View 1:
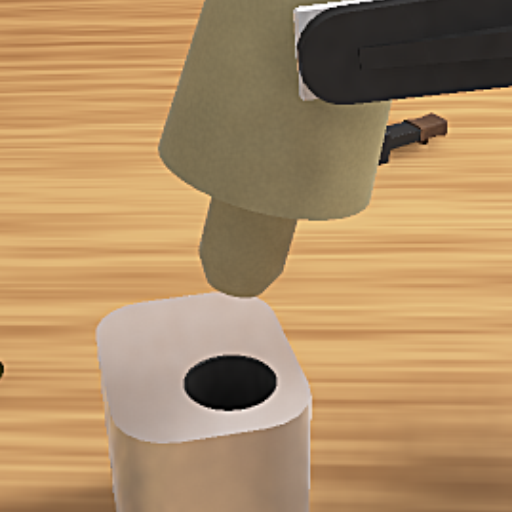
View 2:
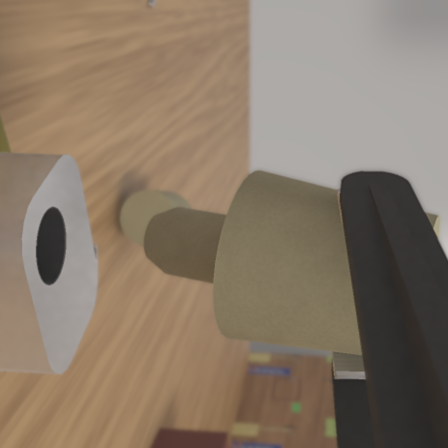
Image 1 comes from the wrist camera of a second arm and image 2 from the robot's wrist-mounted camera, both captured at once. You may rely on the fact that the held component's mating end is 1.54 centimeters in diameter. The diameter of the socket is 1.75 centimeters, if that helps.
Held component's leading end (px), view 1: (234,282)
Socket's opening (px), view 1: (230,381)
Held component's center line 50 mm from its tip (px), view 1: (308,6)
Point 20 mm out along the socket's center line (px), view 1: (227,293)
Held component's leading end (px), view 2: (155,236)
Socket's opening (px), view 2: (51,245)
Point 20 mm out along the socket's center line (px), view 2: (137,249)
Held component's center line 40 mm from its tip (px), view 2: (327,269)
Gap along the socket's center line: 0.0248 m
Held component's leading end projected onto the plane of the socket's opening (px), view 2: (47,232)
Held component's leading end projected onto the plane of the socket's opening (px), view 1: (238,394)
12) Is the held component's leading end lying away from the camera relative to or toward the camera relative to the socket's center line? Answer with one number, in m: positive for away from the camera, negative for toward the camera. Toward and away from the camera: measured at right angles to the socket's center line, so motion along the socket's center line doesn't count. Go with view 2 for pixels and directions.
-0.0030
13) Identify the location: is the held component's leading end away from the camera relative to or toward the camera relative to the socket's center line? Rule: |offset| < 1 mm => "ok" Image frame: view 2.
Toward
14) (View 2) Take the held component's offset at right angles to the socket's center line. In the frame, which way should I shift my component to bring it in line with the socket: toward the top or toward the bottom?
bottom
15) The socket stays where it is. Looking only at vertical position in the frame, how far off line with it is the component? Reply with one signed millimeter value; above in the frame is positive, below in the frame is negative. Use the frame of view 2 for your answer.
+3.0 mm
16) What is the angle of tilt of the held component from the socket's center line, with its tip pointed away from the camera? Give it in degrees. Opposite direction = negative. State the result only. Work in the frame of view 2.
13
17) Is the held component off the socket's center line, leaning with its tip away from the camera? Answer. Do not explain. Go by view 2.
Yes
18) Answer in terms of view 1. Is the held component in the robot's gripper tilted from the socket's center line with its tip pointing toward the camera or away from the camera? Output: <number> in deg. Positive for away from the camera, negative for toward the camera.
-2
